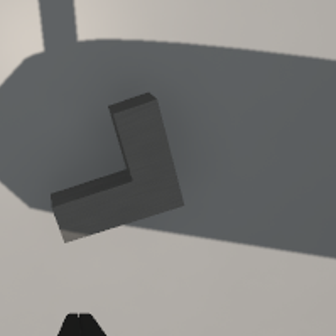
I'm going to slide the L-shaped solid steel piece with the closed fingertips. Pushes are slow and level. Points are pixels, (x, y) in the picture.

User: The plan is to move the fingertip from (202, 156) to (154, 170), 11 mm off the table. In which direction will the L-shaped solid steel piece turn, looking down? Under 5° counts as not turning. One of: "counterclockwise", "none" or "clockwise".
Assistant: none
